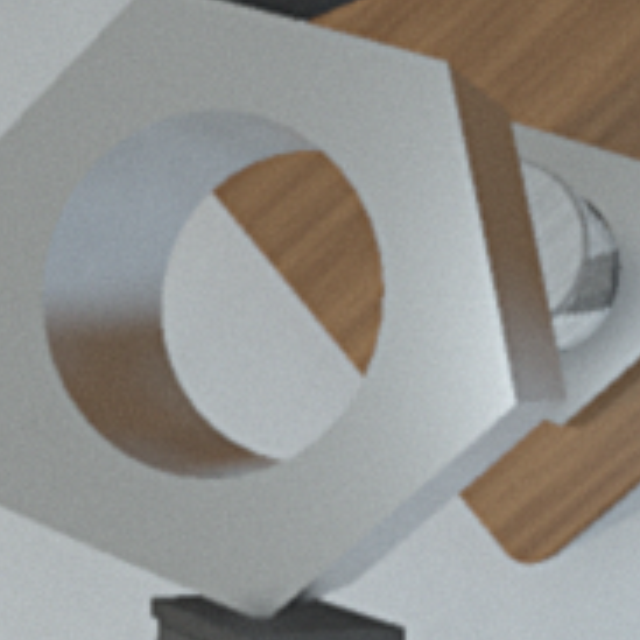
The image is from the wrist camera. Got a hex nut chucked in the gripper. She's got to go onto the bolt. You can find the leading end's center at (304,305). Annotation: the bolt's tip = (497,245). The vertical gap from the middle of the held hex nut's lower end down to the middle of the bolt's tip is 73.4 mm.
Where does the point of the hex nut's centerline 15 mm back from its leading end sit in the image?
(235,297)
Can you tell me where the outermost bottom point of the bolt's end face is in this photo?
(499,331)
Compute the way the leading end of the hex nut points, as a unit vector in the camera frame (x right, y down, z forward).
[0.39, 0.01, 0.92]
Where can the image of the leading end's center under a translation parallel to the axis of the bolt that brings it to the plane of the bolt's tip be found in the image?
(494,365)
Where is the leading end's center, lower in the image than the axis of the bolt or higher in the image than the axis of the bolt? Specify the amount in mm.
lower, 15.1 mm
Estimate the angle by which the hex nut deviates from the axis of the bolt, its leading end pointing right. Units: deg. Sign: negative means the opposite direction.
0
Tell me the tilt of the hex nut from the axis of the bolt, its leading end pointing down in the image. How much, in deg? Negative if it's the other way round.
-4
